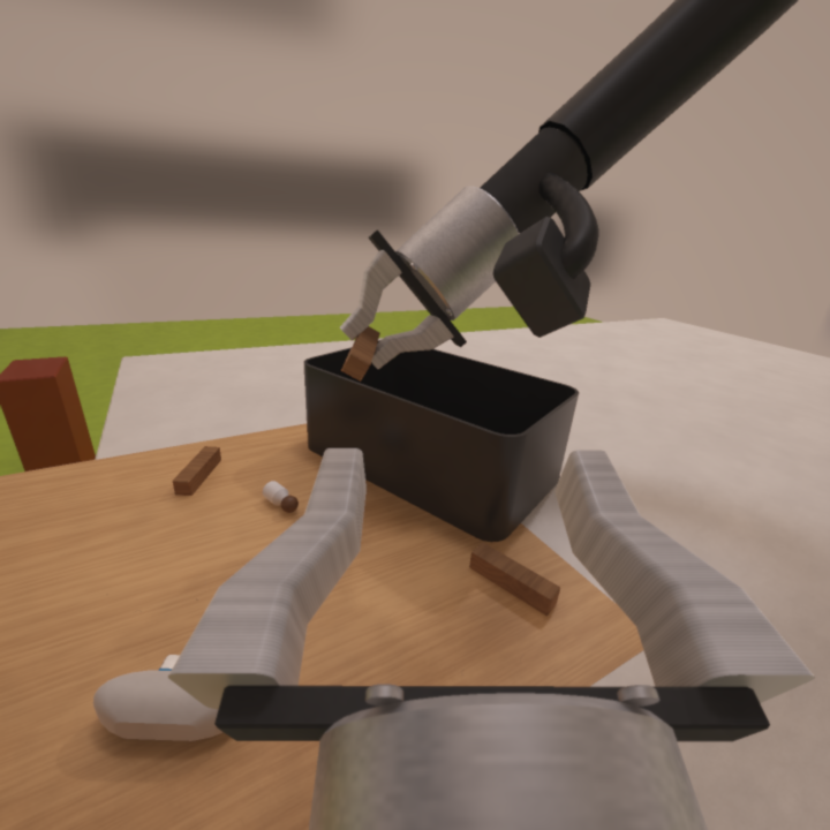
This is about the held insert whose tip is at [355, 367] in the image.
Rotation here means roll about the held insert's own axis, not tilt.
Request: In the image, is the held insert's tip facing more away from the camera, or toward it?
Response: Toward

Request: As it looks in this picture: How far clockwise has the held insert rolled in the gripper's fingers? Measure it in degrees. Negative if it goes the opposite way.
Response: -19.3
